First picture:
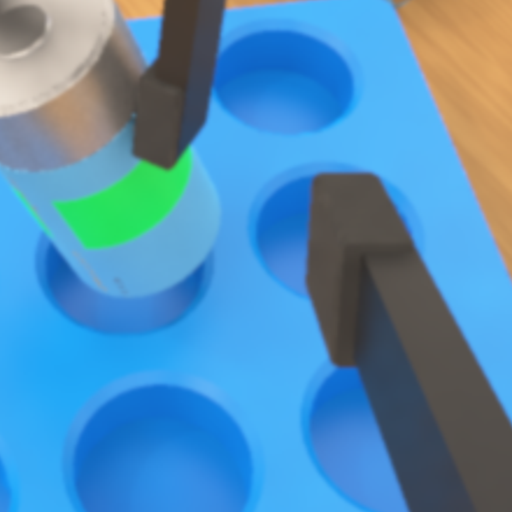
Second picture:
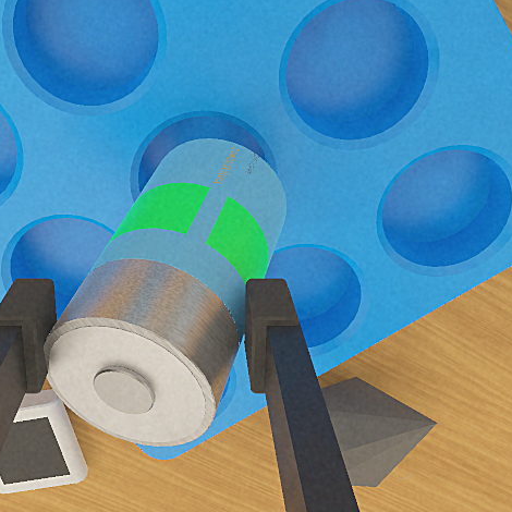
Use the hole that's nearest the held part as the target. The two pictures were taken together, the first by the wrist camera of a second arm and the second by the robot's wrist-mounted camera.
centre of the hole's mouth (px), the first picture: [124, 257]
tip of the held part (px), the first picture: [143, 226]
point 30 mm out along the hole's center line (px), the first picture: [125, 171]
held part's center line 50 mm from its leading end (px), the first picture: [46, 75]
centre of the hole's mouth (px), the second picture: [203, 183]
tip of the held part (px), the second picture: [219, 198]
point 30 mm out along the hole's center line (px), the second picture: [205, 235]
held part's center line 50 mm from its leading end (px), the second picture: [147, 344]
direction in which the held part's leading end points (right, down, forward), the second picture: [0.30, -0.61, 0.73]
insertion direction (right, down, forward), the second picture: [0.00, -0.48, 0.88]
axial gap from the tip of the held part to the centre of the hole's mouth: 12.6 mm
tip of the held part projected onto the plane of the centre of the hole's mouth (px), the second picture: [217, 178]
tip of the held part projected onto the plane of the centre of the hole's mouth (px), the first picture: [142, 260]

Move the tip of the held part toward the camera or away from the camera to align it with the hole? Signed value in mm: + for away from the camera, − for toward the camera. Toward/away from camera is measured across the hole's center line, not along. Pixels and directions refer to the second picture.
0.9

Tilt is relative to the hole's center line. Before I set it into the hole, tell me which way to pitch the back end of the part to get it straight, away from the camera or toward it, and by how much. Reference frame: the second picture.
Toward the camera by 10.2°

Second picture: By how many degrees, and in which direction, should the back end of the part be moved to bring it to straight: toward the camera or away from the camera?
10.2°, toward the camera

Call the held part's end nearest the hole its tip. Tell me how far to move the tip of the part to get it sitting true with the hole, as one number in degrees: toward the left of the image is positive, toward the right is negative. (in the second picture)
18.1°

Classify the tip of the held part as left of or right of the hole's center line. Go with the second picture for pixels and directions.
right

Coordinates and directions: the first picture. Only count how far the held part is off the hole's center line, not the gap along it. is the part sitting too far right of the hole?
yes

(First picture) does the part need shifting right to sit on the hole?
no
